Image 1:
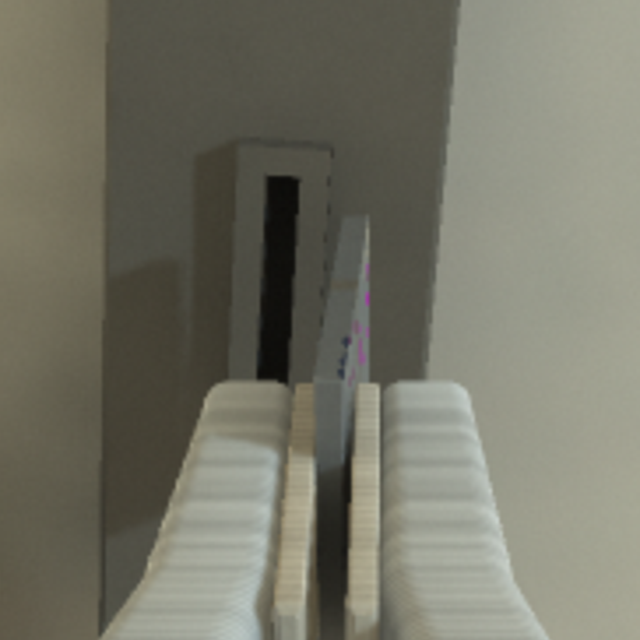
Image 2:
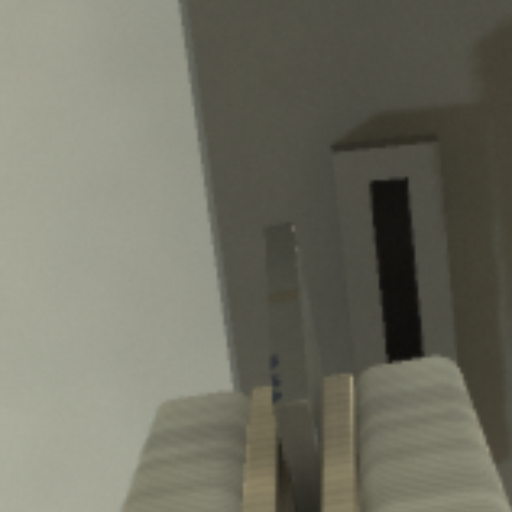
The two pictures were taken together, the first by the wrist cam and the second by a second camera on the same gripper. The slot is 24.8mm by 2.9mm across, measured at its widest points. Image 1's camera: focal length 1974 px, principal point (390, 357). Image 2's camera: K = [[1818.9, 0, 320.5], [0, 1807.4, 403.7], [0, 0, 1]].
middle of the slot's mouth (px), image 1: (276, 308)
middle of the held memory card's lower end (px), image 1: (356, 346)
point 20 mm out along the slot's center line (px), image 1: (262, 407)
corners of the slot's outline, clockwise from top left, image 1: (266, 174), (300, 177), (285, 433), (253, 431)
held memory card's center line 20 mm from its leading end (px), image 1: (341, 454)
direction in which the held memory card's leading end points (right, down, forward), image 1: [0.04, -0.42, 0.91]
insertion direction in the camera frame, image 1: [0.00, -0.42, 0.91]
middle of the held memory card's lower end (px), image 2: (309, 373)
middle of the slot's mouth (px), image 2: (403, 331)
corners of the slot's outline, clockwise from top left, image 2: (368, 181), (407, 177), (434, 470), (398, 474)
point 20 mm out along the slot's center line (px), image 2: (415, 441)
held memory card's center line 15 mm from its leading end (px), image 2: (317, 460)
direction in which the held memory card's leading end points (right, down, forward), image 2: [-0.04, -0.41, 0.91]
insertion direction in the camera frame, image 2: [0.00, -0.41, 0.91]
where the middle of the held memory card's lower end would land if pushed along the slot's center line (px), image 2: (309, 338)
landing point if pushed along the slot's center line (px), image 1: (358, 315)
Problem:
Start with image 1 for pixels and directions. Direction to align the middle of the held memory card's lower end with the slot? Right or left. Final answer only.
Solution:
left
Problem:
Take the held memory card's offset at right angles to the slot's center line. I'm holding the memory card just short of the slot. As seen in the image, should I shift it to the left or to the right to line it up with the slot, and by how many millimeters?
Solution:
To the left, 7.3 mm
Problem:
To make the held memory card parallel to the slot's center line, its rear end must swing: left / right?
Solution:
right
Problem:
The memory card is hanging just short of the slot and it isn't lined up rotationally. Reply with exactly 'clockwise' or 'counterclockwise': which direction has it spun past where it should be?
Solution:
counterclockwise
